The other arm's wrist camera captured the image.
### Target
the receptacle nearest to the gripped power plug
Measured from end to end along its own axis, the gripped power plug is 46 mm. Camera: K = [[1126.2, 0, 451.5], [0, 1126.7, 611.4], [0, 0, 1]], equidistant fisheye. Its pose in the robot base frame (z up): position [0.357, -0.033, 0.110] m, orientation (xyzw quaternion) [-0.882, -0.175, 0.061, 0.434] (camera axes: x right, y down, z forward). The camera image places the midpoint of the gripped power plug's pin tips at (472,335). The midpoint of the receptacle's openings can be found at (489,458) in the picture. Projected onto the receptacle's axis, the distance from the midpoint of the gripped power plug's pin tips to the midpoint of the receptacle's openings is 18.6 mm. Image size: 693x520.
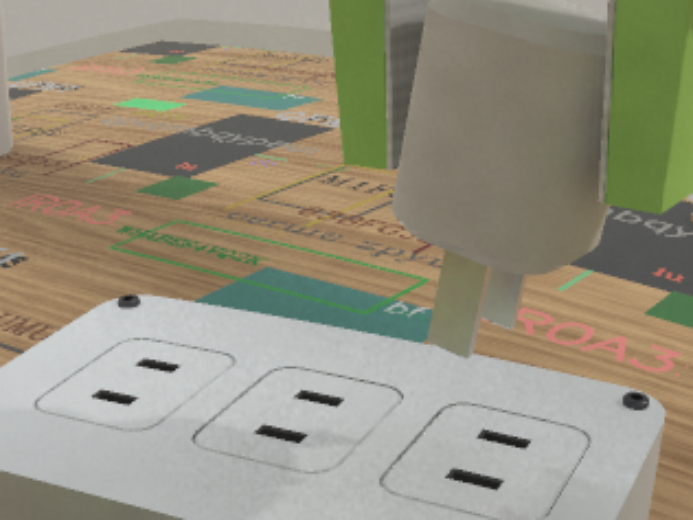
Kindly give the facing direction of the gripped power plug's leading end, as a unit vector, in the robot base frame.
[-0.14, 0.00, -0.99]
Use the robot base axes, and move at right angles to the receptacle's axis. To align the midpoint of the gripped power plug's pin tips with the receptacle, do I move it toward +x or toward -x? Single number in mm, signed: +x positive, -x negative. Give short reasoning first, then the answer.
Move to the right ≈ 3.7 mm, along [0.95, 0.31, 0.00]
Move away from the viewer ≈ -1.6 mm, along [-0.31, 0.95, 0.00]
x: 3.7 × 0.95 + -1.6 × -0.31 = 4.0 mm
=> 4.0
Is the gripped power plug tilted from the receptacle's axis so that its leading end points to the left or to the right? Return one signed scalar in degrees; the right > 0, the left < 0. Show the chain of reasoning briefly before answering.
Leading end at (472,335)
30 mm back along its center line: (516,131)
If it were straight, that would be at (484,124)
The difference has a component of 32.6 px to the right
At about 7.93 px/mm, that's 32.6 / 7.93 = 4.1 mm
Its upper end leans asin(4.1 / 30) = 8° that way, so its leading end points to the left
=> -8
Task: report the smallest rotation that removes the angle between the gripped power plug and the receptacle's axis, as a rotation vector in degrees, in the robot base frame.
[0, -8, 0]
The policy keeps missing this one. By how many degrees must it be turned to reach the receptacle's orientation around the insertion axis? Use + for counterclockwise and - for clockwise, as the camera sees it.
8°
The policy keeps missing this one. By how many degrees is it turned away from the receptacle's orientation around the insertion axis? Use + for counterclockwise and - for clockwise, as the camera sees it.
-8°
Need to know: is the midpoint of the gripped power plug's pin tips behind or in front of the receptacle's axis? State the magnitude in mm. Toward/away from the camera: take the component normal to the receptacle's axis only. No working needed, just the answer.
Behind, 1.6 mm
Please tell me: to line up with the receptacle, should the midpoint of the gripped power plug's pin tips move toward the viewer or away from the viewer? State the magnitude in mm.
Toward, 1.6 mm
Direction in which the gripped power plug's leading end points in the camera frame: [-0.18, 0.74, 0.65]
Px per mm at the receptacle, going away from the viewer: 3.5
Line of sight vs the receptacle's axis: 60 degrees
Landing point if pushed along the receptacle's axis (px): (465,451)
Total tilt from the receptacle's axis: 8 degrees
